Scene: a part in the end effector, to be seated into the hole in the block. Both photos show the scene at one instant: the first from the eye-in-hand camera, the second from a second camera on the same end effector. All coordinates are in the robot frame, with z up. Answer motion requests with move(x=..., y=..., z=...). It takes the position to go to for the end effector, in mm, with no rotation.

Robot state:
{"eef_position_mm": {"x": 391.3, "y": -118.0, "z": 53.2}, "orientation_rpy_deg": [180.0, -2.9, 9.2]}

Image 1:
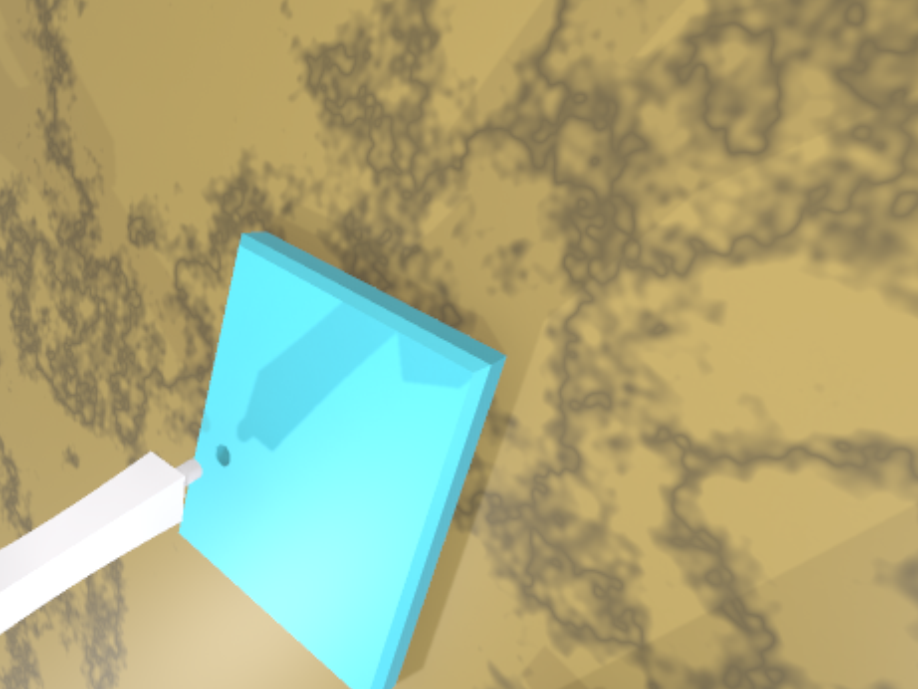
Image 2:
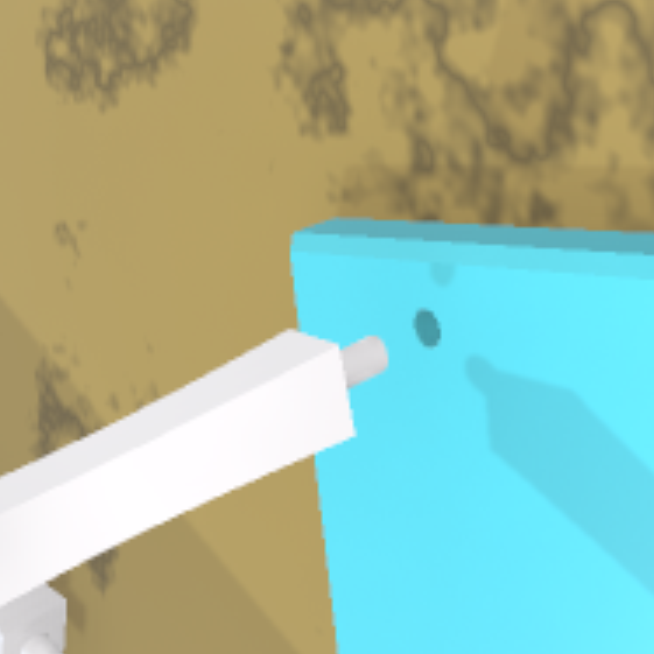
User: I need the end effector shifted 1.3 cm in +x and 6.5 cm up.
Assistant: move(x=404.3, y=-118.0, z=118.2)
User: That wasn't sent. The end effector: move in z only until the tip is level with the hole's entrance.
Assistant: move(x=391.3, y=-118.0, z=47.1)
